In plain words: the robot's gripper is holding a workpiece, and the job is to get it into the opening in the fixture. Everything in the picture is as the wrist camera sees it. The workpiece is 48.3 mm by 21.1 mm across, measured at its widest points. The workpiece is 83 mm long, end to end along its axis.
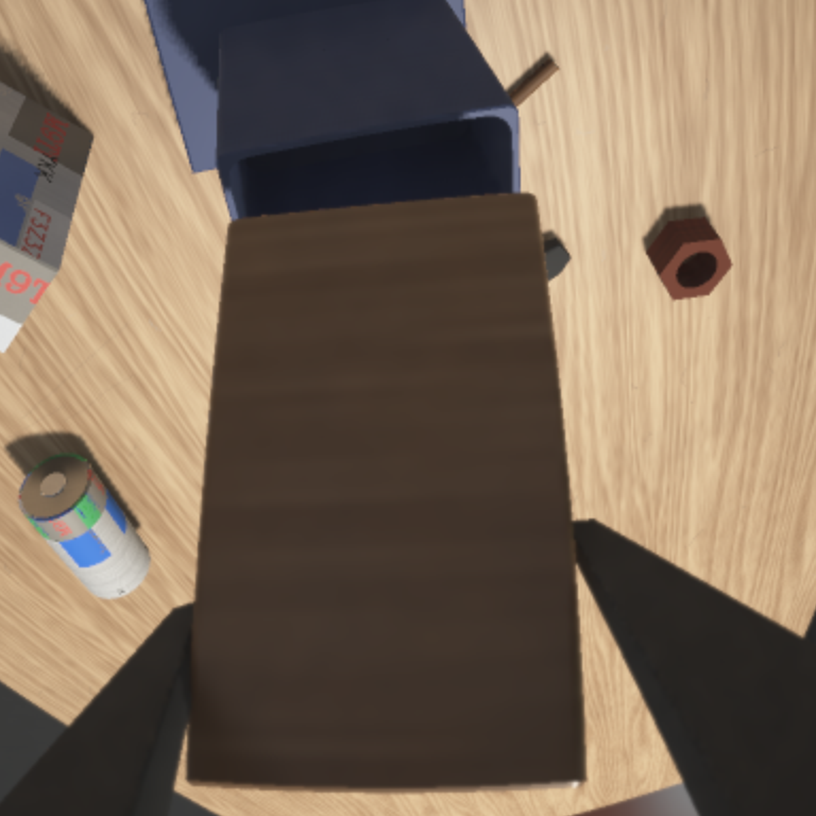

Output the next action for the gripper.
Swing the workpiece's back end 12 deg to the right and 17 deg toward the viewer, pivoting on its tip. Turn it 3 deg clockwise, as seen from its back end. Move the workpiece 8 mm away from the viewer. Then guide it straight in.

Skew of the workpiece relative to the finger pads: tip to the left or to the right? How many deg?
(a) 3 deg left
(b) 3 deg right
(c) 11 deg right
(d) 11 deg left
c

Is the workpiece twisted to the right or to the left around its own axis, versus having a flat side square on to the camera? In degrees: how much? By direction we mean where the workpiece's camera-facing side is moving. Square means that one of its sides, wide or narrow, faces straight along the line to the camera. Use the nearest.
left, 8 deg
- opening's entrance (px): [377, 194]
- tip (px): [387, 241]
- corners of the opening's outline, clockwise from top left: [223, 162], [511, 112], [514, 227], [253, 273]
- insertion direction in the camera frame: [-0.13, -0.71, 0.69]
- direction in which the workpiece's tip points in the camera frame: [0.01, -0.90, 0.44]
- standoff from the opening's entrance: 26 mm
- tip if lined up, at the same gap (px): [399, 275]
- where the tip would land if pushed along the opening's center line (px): [365, 162]
